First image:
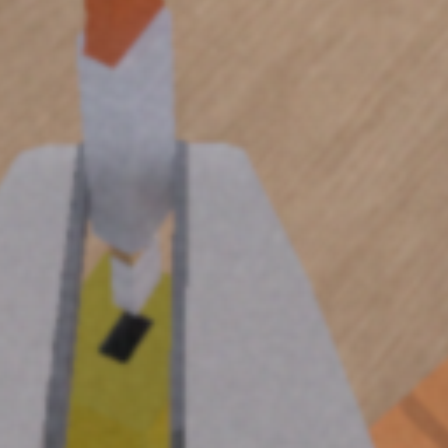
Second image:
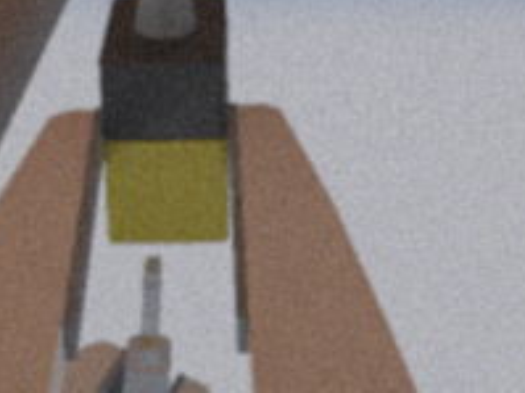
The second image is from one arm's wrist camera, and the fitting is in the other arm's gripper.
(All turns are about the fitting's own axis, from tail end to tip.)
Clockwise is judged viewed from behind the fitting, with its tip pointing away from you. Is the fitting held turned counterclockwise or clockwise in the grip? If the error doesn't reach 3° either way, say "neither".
Clockwise

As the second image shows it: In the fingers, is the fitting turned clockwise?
No
